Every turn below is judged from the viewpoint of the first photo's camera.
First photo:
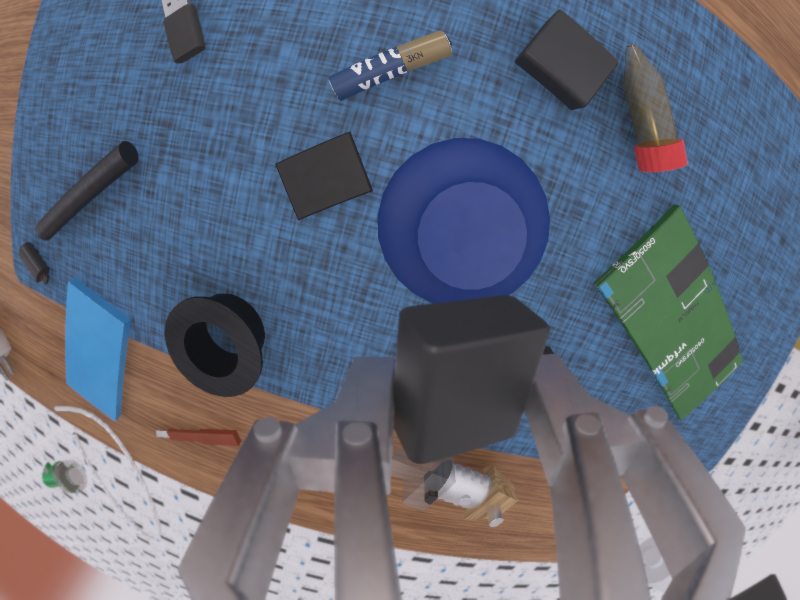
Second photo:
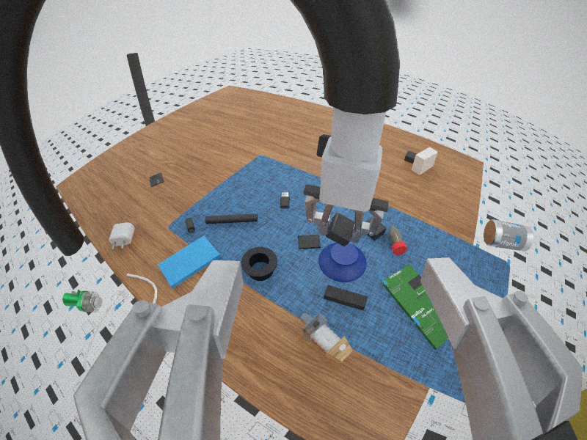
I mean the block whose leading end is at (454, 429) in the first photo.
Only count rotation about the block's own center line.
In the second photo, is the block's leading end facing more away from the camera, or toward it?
toward
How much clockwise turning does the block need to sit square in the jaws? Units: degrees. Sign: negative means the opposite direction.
20.9
